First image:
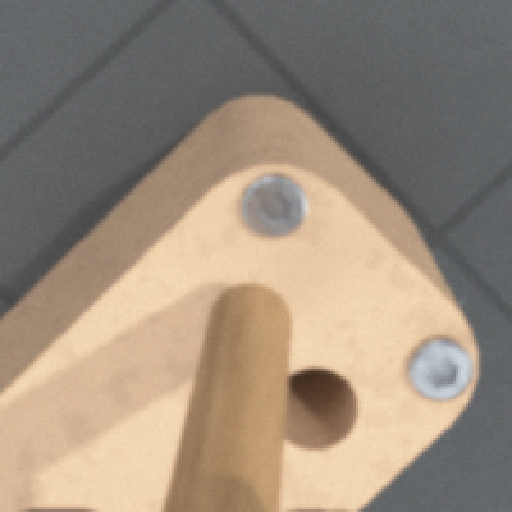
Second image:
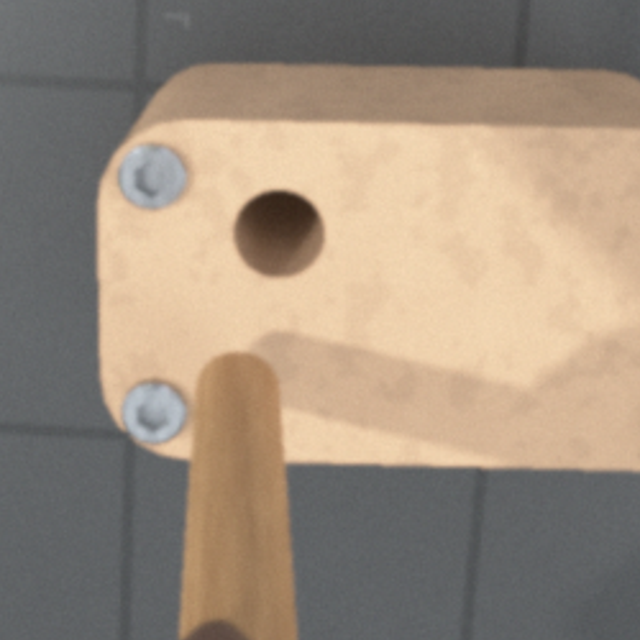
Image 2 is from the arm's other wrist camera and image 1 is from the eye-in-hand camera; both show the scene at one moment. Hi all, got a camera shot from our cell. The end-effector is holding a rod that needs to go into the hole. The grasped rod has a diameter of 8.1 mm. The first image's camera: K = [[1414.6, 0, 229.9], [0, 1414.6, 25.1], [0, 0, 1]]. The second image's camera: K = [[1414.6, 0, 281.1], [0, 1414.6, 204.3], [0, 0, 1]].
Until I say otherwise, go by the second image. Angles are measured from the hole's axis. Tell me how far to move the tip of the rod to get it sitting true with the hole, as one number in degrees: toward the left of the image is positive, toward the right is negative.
-4°
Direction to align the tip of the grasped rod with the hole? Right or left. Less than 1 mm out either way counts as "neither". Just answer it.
Right
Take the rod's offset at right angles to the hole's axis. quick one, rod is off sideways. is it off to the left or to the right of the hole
to the left
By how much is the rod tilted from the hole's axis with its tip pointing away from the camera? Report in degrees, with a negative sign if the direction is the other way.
-3
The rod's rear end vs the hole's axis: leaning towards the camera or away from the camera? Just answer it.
Away
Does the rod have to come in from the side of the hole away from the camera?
Yes
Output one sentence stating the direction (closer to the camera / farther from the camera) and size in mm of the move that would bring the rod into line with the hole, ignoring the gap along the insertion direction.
Move it 13.8 mm closer to the camera.
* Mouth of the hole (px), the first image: (315, 409)
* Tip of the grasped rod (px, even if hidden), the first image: (250, 319)
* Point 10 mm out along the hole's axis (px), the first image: (323, 450)
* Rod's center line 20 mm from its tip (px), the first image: (238, 399)
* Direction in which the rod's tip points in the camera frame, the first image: [0.07, -0.13, 0.99]
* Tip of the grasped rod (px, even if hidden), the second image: (237, 386)
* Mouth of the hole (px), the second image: (279, 234)
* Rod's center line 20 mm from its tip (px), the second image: (237, 488)
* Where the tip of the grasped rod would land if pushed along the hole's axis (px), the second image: (241, 362)
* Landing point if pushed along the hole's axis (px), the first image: (248, 297)
